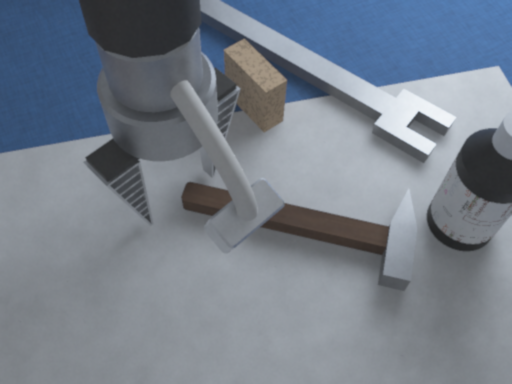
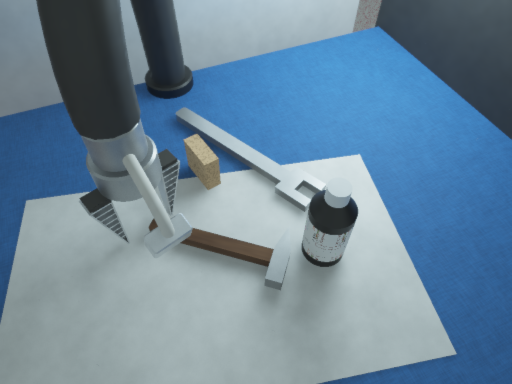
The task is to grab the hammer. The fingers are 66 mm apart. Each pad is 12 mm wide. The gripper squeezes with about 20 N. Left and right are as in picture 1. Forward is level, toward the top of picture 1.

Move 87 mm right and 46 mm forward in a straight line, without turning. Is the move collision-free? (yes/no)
no
